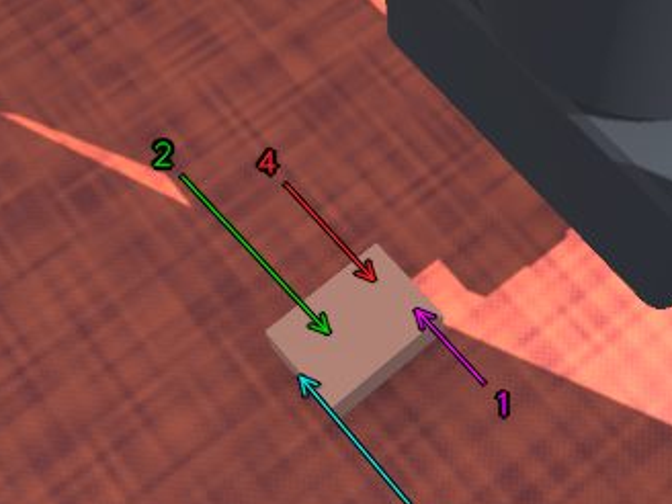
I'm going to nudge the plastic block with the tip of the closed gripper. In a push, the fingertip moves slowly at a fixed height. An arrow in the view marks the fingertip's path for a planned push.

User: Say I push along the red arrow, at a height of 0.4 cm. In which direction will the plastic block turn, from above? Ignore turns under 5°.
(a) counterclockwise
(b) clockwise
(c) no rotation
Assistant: b
